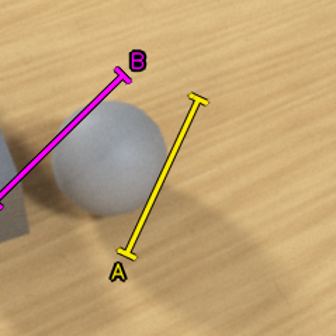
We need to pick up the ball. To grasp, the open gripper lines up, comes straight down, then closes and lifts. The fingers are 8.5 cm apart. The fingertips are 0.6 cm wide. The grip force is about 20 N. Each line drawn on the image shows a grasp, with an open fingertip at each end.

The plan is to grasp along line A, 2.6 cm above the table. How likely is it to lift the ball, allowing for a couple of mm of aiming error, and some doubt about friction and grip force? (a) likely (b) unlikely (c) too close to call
b
